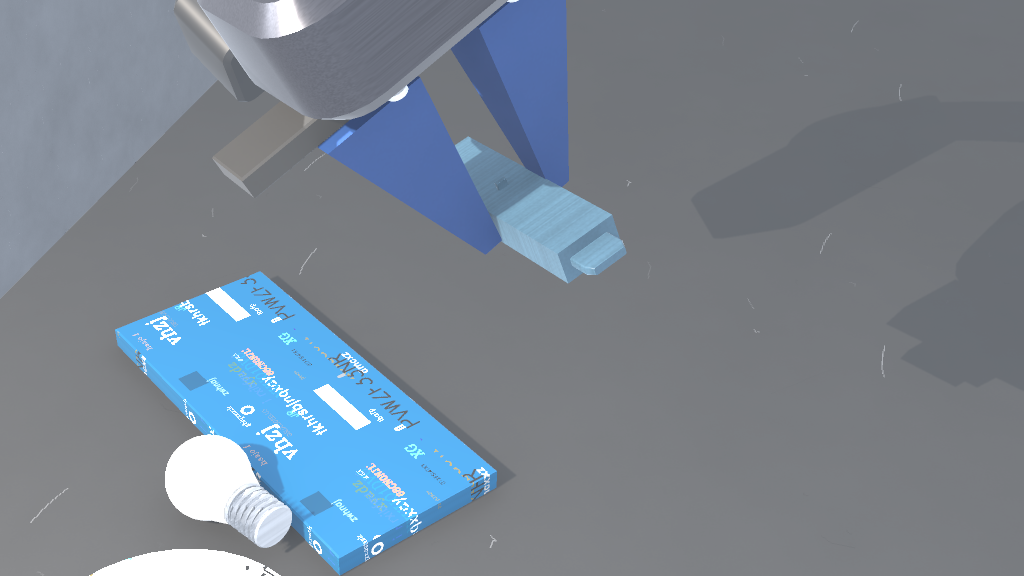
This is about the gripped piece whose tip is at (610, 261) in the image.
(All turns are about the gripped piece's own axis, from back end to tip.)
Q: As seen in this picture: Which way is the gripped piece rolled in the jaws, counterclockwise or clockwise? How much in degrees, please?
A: Clockwise, 8°

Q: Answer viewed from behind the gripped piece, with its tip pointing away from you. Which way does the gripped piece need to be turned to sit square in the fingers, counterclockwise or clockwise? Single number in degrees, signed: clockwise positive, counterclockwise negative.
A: 8

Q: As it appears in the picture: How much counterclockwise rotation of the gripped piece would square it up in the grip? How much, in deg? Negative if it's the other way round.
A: 8

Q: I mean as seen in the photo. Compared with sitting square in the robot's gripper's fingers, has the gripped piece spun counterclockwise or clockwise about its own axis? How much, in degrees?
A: Clockwise, 8°
